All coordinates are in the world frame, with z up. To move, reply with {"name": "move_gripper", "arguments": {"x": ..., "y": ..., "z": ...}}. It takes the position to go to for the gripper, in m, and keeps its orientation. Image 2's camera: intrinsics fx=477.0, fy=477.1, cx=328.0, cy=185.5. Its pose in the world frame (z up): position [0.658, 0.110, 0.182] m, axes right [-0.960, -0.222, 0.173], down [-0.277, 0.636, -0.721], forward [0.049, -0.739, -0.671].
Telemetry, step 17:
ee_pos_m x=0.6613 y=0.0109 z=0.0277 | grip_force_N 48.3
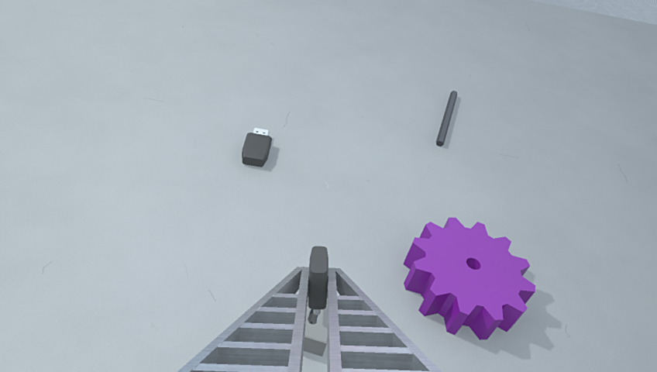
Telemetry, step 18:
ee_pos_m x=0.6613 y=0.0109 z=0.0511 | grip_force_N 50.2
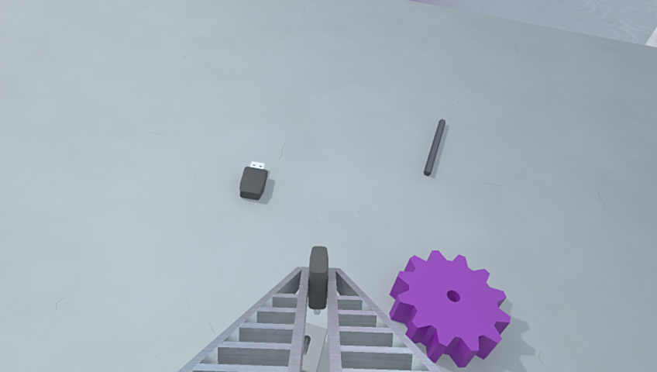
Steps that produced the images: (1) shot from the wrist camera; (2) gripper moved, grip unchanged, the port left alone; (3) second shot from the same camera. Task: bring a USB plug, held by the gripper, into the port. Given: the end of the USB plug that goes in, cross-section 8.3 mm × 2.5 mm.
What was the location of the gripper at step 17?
x=0.6613 y=0.0109 z=0.0277

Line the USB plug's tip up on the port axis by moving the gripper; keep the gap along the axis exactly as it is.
{"name": "move_gripper", "arguments": {"x": 0.6615, "y": 0.0116, "z": 0.0511}}
